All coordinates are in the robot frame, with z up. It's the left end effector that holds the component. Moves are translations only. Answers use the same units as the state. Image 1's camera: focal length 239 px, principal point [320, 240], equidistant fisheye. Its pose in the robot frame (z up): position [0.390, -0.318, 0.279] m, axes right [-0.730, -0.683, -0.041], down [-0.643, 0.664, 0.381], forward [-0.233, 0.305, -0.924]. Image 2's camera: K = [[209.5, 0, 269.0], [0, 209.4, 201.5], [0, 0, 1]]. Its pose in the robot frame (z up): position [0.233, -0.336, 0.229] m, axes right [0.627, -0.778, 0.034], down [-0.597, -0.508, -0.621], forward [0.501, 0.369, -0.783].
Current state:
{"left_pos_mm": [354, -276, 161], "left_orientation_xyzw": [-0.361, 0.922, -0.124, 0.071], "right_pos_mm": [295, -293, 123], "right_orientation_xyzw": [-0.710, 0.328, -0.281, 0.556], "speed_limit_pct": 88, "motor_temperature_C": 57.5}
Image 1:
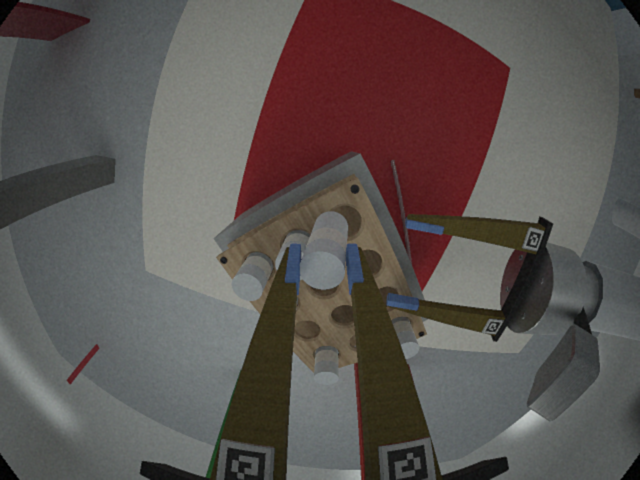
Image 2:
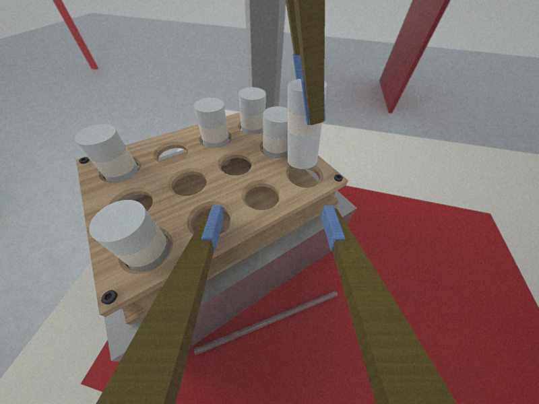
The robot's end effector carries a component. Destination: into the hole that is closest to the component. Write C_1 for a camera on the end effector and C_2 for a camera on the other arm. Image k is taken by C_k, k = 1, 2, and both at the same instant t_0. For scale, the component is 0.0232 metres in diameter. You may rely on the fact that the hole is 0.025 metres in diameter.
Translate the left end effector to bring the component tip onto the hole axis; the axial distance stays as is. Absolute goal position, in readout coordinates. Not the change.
[347, -283, 161]

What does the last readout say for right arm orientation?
[-0.710, 0.328, -0.281, 0.556]

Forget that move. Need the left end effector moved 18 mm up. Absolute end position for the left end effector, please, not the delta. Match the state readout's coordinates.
[354, -276, 179]
